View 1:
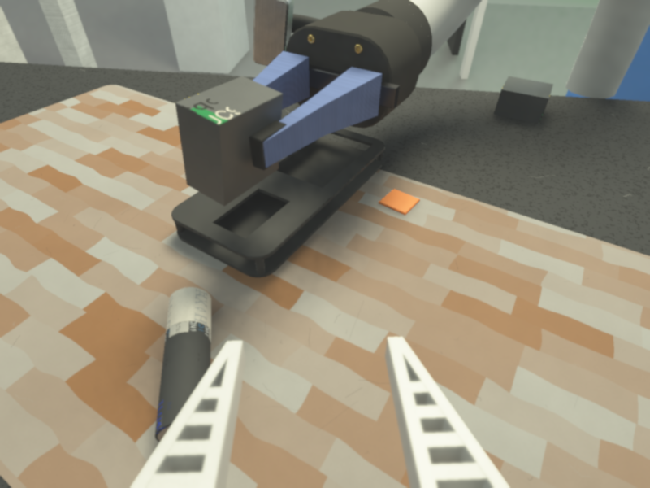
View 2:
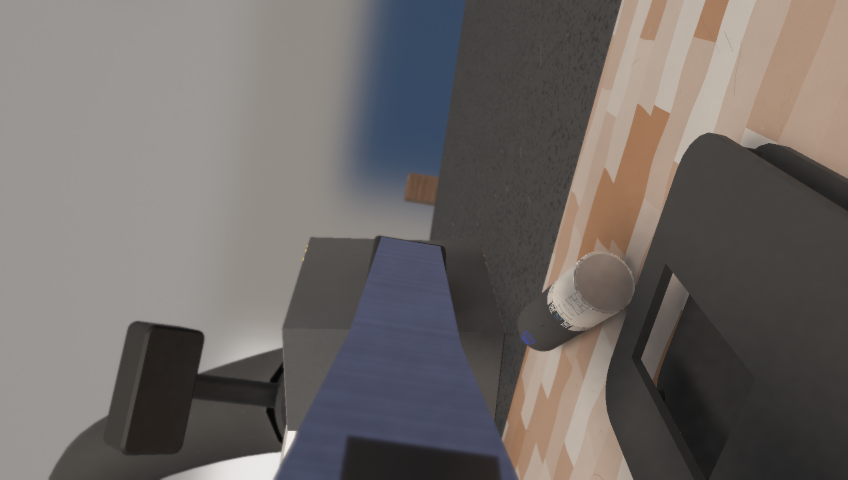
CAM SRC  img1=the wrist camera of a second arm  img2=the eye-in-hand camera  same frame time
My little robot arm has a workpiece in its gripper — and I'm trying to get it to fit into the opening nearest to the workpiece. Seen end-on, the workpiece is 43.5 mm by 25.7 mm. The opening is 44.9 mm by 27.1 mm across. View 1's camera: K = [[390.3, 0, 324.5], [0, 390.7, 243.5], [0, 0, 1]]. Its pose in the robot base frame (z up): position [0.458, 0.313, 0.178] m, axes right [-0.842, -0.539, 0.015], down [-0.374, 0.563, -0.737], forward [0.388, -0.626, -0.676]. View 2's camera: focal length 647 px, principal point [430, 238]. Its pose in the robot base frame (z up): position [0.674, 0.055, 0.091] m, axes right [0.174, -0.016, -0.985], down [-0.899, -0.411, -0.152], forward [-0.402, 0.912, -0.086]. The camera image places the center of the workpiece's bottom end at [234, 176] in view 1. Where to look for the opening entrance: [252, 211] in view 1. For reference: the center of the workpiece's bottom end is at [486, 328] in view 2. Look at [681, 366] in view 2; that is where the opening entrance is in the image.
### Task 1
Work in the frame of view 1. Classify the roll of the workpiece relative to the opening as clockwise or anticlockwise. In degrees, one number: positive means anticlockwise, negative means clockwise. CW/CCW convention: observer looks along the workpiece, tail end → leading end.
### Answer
0
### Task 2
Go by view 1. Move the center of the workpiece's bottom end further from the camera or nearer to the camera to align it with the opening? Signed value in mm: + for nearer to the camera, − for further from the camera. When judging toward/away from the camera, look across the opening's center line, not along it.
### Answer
-18.7
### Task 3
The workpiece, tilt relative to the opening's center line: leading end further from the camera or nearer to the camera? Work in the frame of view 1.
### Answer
further
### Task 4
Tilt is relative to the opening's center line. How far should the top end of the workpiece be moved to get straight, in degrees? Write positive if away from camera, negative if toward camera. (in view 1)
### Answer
+4°
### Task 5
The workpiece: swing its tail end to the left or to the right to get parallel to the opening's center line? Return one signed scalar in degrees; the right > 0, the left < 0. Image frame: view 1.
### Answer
-6
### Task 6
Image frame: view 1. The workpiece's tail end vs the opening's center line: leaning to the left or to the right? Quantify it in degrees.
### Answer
right, 6°
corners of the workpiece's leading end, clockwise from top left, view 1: [186, 184], [243, 151], [278, 169], [224, 206]
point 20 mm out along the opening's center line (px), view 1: [249, 185]
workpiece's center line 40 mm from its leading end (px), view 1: [232, 106]
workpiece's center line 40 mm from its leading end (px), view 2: [318, 325]
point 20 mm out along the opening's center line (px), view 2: [591, 353]
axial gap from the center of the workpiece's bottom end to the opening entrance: 39.0 mm
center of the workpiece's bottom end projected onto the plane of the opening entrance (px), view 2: [642, 350]
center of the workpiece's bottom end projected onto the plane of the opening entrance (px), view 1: [243, 231]
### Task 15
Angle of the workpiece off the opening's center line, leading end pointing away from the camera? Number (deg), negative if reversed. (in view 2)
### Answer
-2
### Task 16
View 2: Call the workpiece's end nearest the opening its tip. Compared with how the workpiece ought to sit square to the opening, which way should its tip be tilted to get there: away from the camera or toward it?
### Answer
Away from the camera
